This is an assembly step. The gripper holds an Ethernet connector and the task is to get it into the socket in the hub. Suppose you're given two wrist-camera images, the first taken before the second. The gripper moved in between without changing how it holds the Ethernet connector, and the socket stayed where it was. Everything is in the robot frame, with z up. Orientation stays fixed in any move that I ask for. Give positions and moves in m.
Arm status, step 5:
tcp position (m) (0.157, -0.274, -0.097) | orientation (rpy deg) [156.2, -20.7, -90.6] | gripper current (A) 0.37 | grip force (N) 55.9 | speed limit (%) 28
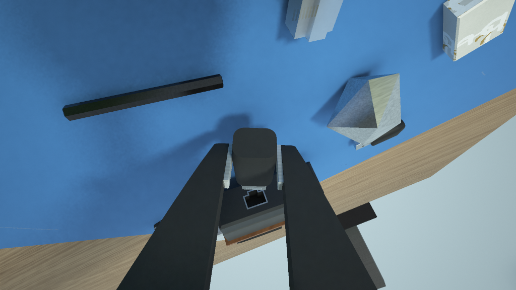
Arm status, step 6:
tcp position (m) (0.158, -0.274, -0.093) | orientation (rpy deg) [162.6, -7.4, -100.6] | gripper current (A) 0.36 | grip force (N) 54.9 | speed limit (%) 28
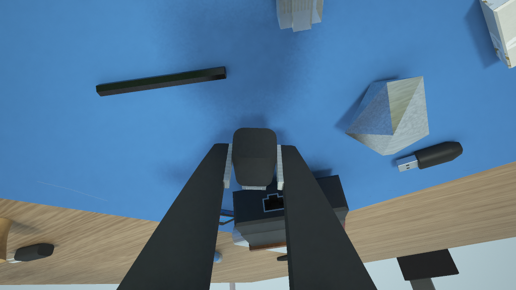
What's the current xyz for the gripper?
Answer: (0.158, -0.274, -0.093)
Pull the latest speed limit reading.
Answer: 28%
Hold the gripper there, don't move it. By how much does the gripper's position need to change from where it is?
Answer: (0.000, 0.000, 0.000)
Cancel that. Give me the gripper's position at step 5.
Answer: (0.157, -0.274, -0.097)
